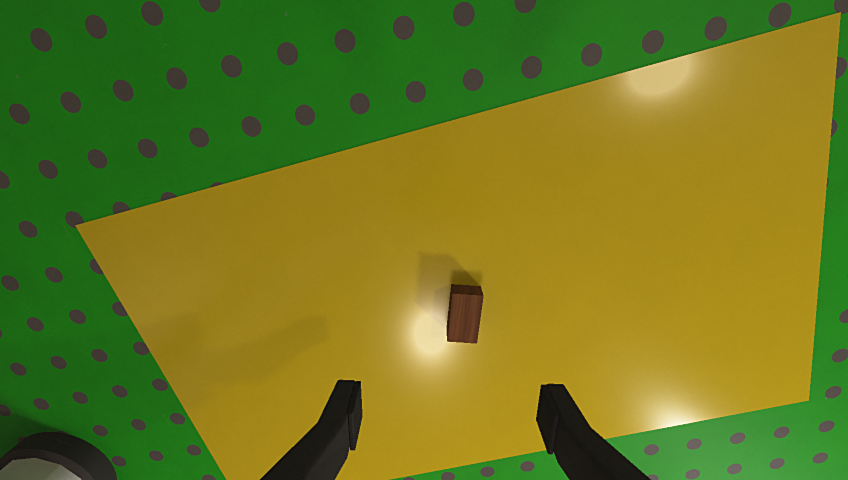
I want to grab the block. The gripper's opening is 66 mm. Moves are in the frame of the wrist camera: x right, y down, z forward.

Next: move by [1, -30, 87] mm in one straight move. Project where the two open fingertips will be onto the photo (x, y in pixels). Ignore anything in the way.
[387, 288] and [495, 289]

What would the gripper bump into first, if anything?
Nothing

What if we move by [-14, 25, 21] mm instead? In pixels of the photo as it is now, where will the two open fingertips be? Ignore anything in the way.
[336, 435] and [489, 439]

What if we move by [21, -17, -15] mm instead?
[417, 366] and [614, 370]

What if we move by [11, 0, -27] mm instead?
[383, 435] and [600, 439]

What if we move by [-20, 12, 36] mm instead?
[331, 392] and [471, 395]
